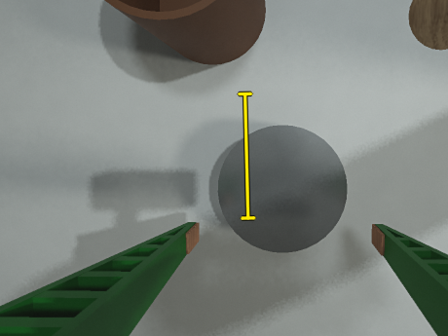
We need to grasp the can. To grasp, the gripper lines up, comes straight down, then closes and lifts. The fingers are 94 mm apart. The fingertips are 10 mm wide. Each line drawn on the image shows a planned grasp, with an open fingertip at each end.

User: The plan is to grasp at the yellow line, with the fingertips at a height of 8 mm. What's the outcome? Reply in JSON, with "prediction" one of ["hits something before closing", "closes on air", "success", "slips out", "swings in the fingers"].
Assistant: {"prediction": "hits something before closing"}
